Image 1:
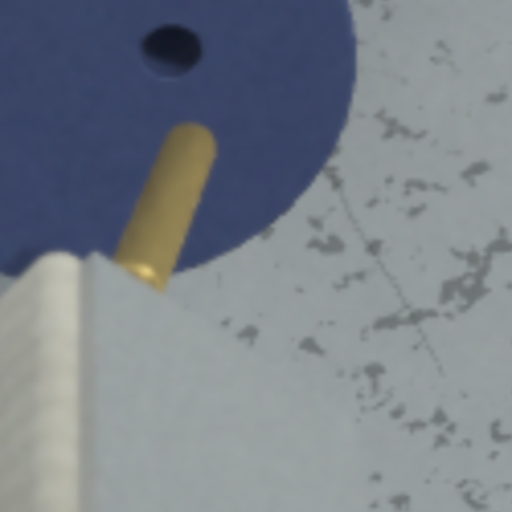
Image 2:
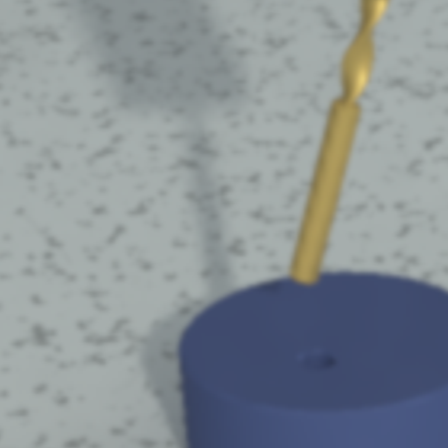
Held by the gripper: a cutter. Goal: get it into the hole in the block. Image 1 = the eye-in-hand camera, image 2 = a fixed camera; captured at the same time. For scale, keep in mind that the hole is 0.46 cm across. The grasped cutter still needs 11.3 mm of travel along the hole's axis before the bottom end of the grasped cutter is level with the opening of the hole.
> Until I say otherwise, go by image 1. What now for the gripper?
Swing the cutter's rear end 11 degrees to the right and 12 degrees away from the viewer, pivoting on its leading end. Move the cutter 0.0007 m to the left and 0.0008 m toward the viewer. Then slide it straight in.

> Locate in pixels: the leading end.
(190, 145)

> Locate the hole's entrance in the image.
(170, 53)

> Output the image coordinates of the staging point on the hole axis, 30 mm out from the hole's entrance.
(195, 299)

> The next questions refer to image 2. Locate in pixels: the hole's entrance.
(316, 360)

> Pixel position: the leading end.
(302, 278)

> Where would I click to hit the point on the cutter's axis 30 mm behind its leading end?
(360, 49)

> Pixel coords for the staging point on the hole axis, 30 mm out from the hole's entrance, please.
(303, 135)

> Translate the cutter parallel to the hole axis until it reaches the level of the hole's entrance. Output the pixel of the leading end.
(308, 360)

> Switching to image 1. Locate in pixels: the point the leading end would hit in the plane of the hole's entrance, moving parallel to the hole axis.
(181, 61)

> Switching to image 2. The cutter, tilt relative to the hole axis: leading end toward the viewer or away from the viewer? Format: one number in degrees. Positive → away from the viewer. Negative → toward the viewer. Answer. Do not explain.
-1

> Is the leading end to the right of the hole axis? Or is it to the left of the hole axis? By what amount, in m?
Left, 0.0011 m
